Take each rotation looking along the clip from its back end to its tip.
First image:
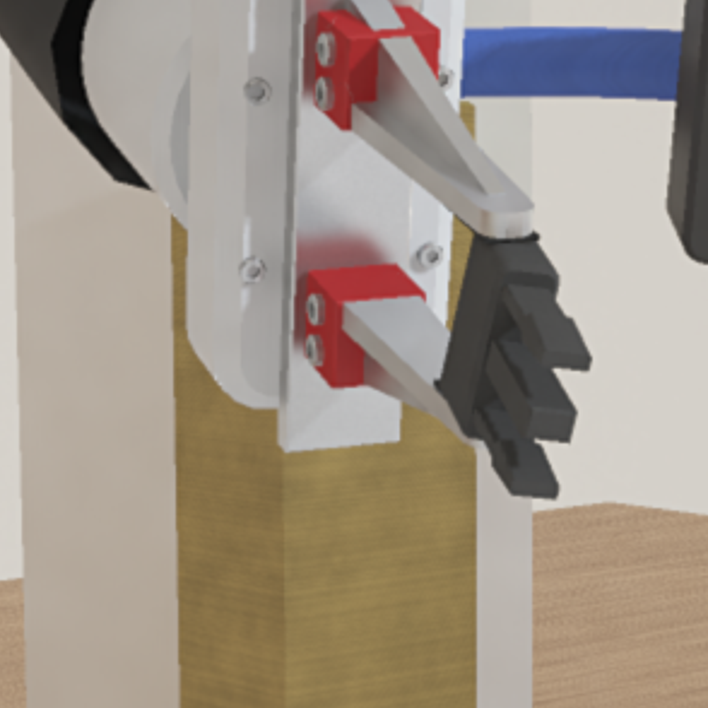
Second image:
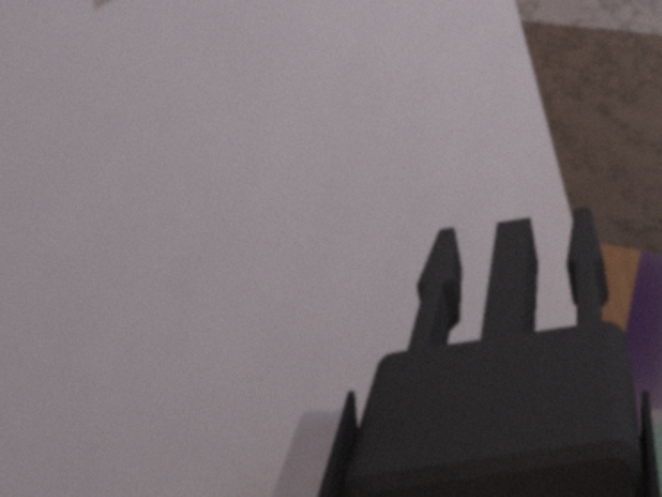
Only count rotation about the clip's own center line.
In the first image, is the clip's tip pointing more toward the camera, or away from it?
Toward
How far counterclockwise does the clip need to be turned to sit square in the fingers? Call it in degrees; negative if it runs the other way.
-9
